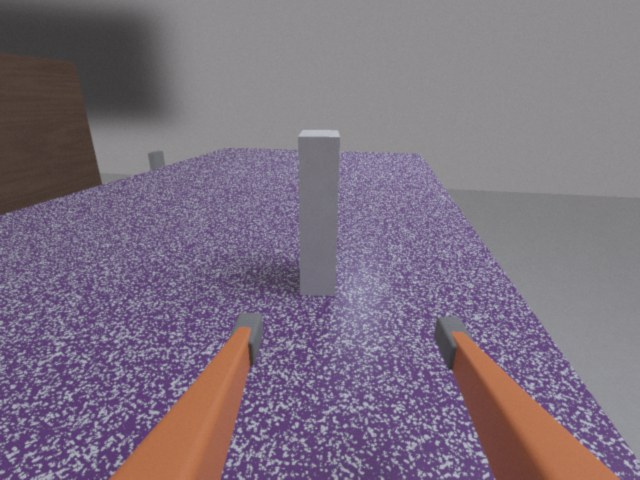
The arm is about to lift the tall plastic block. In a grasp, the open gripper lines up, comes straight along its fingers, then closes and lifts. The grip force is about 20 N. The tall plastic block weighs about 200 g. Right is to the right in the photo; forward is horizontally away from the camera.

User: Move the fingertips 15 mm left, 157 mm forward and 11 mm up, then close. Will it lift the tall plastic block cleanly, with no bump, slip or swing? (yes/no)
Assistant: yes

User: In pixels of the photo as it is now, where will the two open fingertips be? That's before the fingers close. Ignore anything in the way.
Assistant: (273, 199) and (360, 200)

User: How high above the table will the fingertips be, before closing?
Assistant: 75 mm

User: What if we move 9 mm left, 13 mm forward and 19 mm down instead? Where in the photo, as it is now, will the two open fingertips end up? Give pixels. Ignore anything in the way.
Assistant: (249, 340) and (401, 343)

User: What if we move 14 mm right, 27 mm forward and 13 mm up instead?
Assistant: (299, 267) and (450, 270)

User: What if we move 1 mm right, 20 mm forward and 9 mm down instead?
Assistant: (272, 314) and (422, 317)
